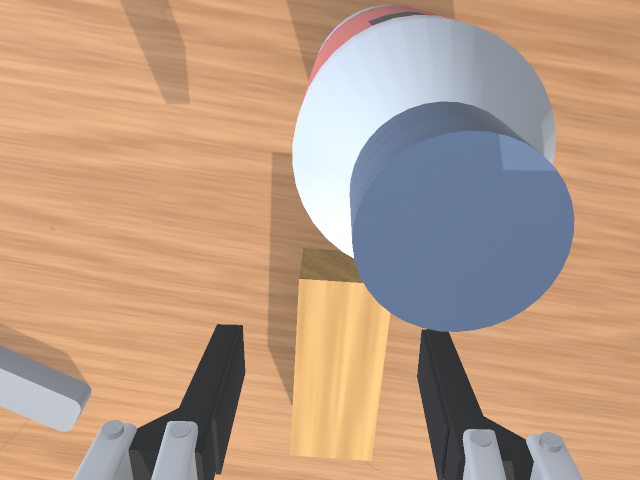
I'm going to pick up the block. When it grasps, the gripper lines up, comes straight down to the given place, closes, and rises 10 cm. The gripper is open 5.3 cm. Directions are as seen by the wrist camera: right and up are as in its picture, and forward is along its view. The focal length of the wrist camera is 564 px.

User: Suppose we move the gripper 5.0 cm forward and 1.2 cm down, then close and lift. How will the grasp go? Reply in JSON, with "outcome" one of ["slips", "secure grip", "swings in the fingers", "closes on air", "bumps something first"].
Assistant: {"outcome": "secure grip"}

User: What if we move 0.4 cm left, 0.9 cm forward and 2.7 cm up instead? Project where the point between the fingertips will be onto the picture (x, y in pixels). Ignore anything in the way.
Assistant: (318, 260)

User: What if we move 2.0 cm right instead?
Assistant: (398, 351)

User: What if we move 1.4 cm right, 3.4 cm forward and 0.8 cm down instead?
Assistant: (368, 354)

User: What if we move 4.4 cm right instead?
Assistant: (475, 351)
